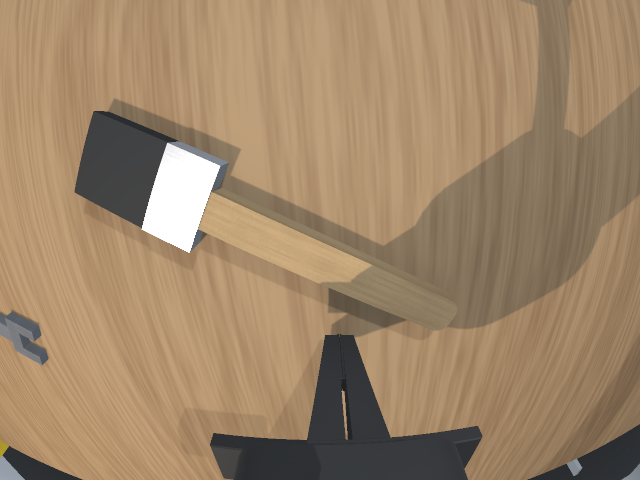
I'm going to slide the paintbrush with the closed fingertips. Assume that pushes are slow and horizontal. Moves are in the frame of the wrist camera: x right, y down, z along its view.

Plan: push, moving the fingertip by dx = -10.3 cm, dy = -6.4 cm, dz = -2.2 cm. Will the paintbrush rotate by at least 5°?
No.

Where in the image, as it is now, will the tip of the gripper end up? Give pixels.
(128, 214)
